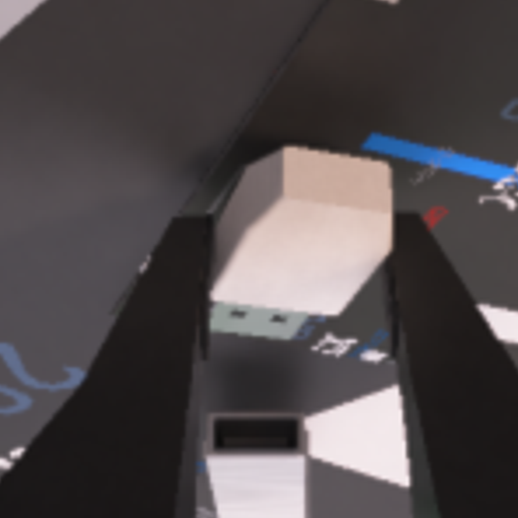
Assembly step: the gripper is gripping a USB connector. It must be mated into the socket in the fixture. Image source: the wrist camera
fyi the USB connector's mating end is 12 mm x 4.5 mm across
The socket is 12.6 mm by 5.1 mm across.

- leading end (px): [246, 319]
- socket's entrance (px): [255, 434]
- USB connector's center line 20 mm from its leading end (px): [294, 246]
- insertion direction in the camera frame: [0.02, 0.50, 0.87]
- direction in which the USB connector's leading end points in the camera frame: [-0.29, 0.48, 0.83]
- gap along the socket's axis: 32.4 mm
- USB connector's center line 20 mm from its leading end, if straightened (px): [239, 243]
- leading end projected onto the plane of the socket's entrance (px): [254, 409]

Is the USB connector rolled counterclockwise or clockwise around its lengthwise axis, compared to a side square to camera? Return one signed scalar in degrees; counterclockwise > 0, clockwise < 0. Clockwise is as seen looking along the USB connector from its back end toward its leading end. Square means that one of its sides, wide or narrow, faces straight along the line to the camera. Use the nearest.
30

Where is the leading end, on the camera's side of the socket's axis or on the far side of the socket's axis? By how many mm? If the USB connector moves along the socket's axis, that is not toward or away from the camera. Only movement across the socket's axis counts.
3.9 mm to the far side

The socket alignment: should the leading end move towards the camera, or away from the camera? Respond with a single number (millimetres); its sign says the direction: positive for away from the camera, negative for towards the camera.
-3.9

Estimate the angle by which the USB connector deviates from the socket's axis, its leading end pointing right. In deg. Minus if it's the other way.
-18

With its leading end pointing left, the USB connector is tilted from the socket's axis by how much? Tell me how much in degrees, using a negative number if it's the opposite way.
18
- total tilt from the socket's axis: 18°
